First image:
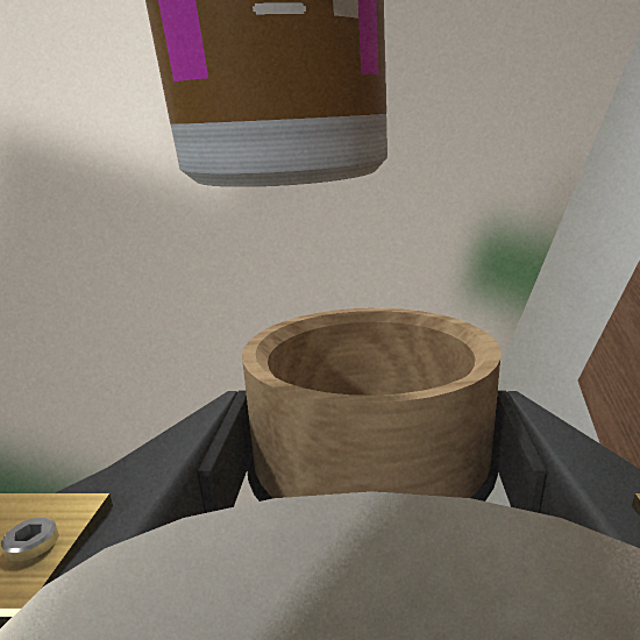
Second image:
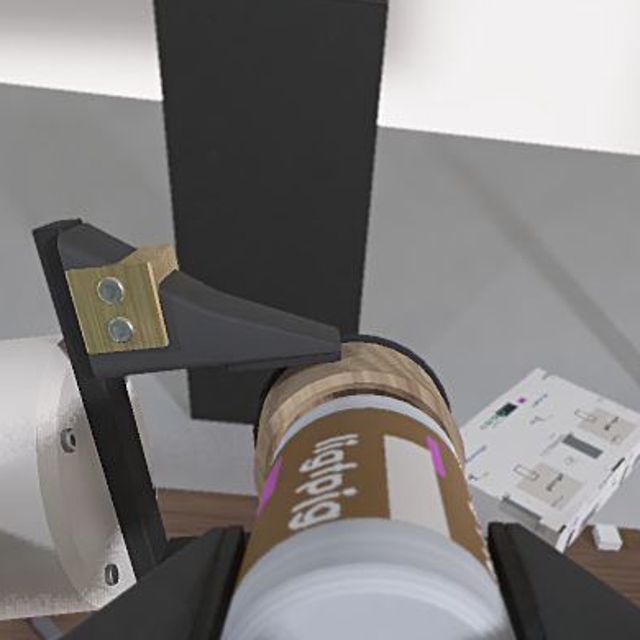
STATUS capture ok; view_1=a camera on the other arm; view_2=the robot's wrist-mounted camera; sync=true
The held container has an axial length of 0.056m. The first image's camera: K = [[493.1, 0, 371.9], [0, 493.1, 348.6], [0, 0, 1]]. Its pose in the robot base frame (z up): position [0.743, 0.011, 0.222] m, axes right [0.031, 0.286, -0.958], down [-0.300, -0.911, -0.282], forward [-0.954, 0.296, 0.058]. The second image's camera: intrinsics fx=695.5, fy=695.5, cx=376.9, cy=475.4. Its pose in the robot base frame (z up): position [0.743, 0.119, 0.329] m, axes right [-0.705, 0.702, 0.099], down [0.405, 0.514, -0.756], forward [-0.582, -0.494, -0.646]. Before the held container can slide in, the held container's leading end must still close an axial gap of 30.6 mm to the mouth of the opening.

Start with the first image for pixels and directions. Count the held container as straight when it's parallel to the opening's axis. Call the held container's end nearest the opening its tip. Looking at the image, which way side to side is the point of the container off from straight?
Right
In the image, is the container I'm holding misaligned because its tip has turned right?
Yes
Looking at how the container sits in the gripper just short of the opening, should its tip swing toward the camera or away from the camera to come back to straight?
Its tip should swing 4° toward the camera.
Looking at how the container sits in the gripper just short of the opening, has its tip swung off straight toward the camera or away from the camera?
Its tip has swung 4° away from the camera.
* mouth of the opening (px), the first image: [371, 344]
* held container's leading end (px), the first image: [287, 174]
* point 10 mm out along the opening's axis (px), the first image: [370, 292]
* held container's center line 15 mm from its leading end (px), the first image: [276, 70]
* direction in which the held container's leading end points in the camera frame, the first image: [0.04, 0.90, 0.44]
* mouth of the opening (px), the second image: [361, 473]
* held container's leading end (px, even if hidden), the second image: [365, 481]
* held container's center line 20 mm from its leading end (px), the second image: [366, 537]
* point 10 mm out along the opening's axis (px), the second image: [365, 494]
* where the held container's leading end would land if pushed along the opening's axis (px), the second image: [353, 417]
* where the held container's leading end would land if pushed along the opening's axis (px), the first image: [299, 345]
